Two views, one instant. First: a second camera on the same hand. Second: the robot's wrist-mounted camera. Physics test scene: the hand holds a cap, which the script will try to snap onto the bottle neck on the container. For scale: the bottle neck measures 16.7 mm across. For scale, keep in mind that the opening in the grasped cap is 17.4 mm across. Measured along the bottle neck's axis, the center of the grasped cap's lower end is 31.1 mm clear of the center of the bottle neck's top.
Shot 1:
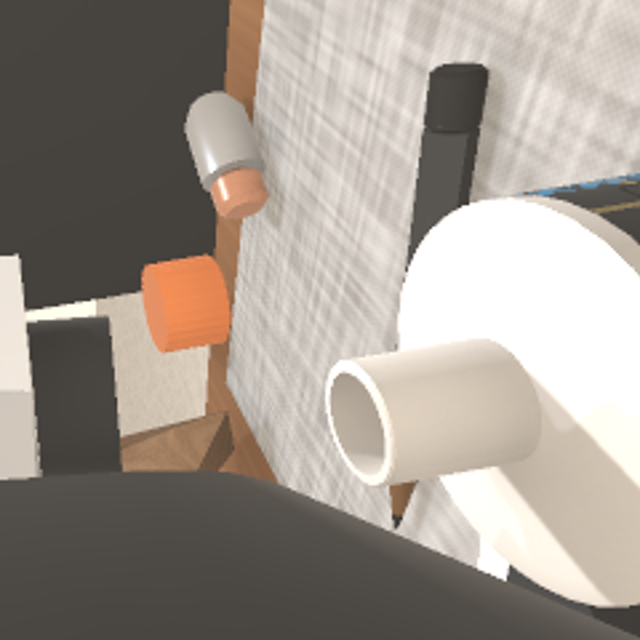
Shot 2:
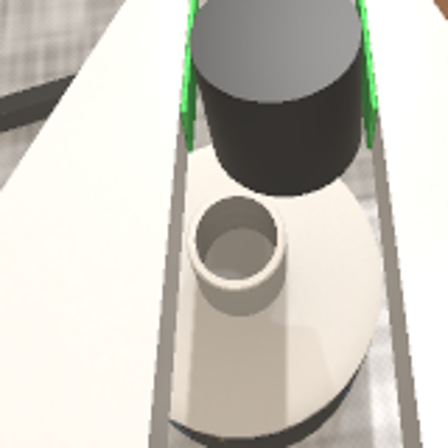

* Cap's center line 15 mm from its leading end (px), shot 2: [278, 60]
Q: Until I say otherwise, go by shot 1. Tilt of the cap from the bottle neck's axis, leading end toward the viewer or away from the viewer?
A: Toward
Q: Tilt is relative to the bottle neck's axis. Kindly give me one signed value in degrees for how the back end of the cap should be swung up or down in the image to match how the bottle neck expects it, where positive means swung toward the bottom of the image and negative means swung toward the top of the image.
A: +7°
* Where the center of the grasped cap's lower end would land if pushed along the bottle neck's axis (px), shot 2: [286, 206]
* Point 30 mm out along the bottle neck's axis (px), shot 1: [132, 462]
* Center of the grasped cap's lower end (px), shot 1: [116, 395]
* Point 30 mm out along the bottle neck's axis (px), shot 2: [224, 168]
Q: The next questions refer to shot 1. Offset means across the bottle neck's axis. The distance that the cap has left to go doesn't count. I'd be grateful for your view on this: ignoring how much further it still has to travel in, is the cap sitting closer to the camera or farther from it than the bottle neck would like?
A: closer
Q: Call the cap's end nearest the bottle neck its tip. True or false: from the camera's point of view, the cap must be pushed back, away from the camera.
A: True
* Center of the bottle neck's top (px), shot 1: [355, 423]
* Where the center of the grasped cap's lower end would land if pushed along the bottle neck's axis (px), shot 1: [353, 354]
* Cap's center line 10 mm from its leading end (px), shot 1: [38, 400]
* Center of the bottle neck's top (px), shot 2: [236, 236]
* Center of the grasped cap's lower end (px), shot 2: [286, 129]
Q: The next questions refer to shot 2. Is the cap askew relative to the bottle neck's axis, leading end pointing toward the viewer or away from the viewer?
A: Toward
